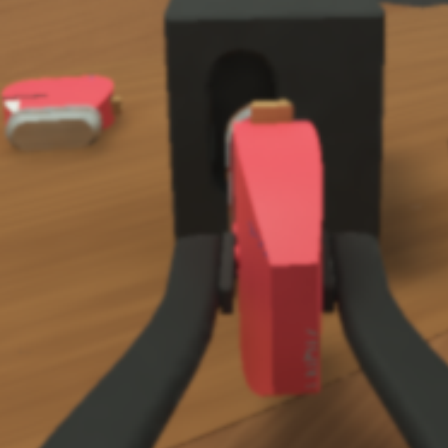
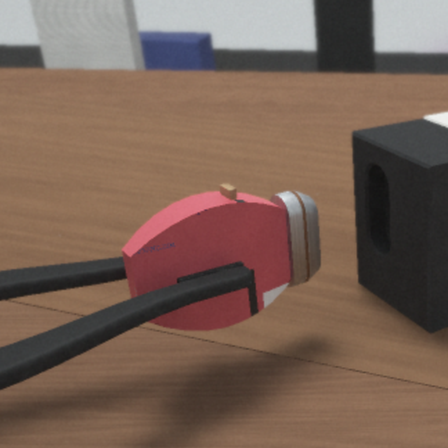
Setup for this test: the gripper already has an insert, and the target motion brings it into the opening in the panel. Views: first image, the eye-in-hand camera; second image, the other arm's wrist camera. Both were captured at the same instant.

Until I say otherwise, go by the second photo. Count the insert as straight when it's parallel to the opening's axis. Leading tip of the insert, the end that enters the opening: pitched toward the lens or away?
Away
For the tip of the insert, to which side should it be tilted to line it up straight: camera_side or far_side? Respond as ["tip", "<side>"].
["tip", "camera_side"]
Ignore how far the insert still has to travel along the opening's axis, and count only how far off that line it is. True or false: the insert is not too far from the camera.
True
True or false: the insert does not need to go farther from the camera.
False
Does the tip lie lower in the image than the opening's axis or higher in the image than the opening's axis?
lower
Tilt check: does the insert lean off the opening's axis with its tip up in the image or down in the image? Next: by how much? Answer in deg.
up, 1°
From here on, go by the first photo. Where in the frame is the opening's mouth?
(243, 129)
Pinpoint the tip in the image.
(259, 177)
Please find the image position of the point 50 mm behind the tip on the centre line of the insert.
(289, 310)
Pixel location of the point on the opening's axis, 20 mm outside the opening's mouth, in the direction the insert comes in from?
(243, 163)
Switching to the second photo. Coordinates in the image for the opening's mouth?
(377, 211)
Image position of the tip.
(311, 233)
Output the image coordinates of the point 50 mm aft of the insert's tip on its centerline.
(152, 279)
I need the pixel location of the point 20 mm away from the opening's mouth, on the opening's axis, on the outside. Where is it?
(325, 224)
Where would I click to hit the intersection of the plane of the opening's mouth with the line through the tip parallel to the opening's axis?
(382, 214)
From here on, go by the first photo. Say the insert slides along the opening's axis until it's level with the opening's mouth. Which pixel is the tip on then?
(257, 130)
